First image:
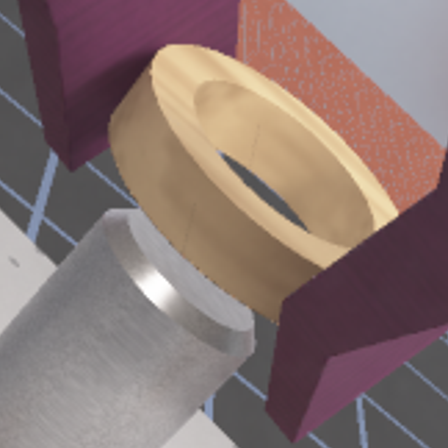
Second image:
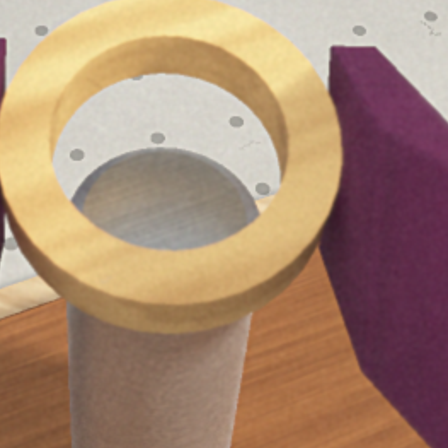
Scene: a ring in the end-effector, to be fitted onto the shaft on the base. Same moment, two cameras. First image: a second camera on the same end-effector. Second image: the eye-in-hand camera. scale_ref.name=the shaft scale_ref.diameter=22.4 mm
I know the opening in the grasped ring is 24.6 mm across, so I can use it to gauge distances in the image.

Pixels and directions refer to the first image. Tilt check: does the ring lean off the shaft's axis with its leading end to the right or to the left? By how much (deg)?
Right, 2.6°
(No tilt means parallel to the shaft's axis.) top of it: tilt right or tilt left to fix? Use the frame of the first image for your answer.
right
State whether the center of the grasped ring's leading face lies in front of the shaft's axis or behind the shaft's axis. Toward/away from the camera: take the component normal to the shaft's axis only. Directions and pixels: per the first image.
Behind
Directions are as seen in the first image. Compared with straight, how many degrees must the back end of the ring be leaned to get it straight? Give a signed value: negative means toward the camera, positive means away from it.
+7.9°
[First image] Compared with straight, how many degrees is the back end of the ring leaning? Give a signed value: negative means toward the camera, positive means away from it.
-7.9°
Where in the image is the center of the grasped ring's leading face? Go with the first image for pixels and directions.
(241, 218)
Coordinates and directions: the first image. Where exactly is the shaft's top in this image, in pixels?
(192, 269)
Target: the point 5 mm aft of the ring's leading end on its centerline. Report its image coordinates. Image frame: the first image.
(269, 184)
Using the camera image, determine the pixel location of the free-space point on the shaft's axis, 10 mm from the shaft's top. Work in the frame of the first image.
(252, 204)
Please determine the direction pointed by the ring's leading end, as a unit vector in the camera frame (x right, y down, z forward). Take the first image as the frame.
[-0.60, 0.59, 0.54]
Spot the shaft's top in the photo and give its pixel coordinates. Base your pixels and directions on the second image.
(164, 219)
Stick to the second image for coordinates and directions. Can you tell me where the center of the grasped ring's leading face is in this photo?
(165, 173)
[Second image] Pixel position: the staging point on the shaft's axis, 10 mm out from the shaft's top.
(167, 167)
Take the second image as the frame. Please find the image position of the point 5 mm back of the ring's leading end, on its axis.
(167, 151)
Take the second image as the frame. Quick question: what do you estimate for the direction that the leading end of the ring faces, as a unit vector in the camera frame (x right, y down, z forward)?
[-0.02, 0.57, 0.82]
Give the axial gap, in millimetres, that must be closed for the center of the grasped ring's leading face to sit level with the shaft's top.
7.9 mm
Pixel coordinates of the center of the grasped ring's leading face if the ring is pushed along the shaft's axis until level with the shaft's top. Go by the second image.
(163, 213)
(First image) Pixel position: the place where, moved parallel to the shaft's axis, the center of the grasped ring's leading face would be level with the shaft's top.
(194, 269)
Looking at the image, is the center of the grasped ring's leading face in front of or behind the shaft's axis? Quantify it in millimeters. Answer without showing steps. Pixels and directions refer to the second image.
Behind, 0.7 mm
